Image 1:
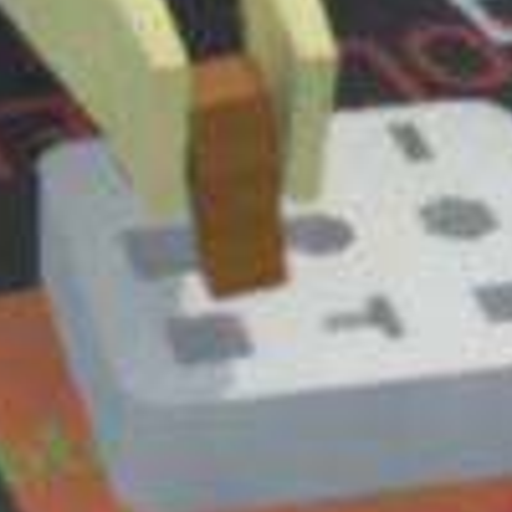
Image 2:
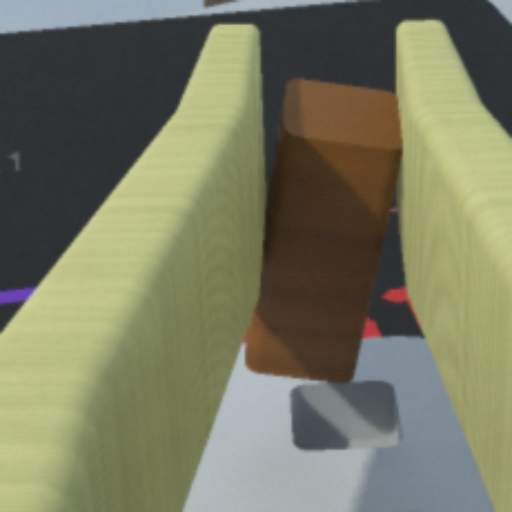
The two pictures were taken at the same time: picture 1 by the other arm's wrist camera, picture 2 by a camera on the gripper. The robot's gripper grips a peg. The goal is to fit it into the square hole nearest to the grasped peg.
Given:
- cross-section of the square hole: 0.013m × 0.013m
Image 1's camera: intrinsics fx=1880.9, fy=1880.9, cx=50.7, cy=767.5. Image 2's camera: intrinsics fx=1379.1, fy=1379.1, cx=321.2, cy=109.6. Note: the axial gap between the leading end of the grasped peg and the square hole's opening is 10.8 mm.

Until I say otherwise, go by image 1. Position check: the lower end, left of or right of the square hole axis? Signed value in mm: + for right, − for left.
4.9

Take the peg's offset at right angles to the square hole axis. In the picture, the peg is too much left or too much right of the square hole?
Too much right

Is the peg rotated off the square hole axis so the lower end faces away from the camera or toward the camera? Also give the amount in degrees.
1.5° toward

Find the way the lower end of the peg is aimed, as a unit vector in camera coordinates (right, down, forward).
[0.19, 0.69, 0.70]

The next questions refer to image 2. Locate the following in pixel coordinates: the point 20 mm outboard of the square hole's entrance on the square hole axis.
(342, 272)

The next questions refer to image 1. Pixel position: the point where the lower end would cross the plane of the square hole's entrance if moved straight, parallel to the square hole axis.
(239, 333)

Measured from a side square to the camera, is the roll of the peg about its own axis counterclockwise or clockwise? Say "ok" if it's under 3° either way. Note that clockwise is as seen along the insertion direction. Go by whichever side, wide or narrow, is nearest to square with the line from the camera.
Counterclockwise

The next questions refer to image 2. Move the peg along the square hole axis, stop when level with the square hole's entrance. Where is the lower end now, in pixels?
(302, 418)

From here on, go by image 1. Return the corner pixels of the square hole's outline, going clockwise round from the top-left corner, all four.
(158, 319), (237, 309), (258, 357), (177, 366)

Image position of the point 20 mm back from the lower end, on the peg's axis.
(228, 154)

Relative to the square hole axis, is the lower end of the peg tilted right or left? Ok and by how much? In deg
10.8° right

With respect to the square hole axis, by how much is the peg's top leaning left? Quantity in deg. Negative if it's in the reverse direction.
10.8

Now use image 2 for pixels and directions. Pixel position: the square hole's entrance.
(345, 414)

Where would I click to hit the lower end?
(300, 343)

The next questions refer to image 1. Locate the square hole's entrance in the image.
(207, 337)

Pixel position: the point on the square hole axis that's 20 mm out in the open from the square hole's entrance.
(215, 225)

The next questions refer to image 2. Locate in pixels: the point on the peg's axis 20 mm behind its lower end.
(327, 200)

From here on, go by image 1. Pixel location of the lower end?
(244, 273)

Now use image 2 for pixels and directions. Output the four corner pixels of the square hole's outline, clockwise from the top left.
(289, 384), (392, 379), (404, 446), (293, 451)
